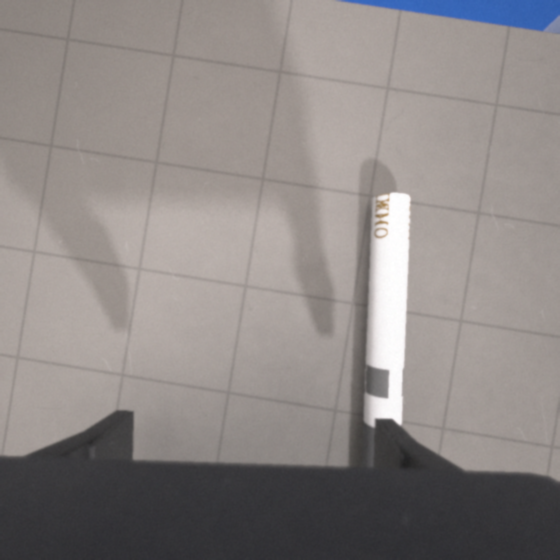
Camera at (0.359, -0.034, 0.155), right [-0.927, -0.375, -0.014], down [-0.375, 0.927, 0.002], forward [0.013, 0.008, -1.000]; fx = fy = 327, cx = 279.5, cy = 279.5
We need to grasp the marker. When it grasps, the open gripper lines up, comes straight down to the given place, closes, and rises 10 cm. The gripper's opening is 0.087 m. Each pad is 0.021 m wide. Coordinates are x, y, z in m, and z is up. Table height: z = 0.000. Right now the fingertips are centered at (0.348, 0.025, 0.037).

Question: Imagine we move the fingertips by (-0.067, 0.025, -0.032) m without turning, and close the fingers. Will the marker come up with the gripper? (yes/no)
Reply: yes

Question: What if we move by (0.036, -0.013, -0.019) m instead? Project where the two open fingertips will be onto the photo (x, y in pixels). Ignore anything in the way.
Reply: (87, 357) and (293, 363)

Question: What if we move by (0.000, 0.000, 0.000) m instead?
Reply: (133, 439) and (372, 447)

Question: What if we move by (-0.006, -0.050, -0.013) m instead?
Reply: (208, 314) and (425, 320)
